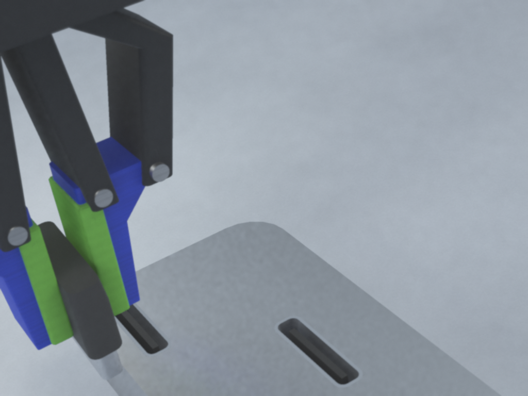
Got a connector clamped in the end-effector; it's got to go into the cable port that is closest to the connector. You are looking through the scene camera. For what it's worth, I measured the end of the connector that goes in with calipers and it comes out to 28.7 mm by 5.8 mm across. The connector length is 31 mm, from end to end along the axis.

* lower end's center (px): [90, 344]
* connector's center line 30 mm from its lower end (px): [61, 260]
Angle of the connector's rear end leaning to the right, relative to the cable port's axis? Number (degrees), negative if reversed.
-1
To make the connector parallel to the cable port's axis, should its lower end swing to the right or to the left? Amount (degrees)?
left, 1 deg
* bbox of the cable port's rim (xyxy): [105, 294, 167, 354]
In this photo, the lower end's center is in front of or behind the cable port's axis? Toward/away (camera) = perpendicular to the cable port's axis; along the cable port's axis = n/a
in front
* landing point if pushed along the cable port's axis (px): [91, 348]
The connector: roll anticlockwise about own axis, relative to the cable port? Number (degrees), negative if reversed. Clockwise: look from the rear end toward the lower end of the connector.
0
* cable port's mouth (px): [135, 323]
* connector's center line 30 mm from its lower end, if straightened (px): [62, 252]
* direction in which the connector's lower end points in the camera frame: [0.13, 0.77, 0.63]
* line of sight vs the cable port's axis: 52 deg
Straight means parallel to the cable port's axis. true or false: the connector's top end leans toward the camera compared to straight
true
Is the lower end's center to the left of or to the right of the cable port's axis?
left
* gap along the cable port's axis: 1.5 mm
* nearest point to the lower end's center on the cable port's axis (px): [134, 318]
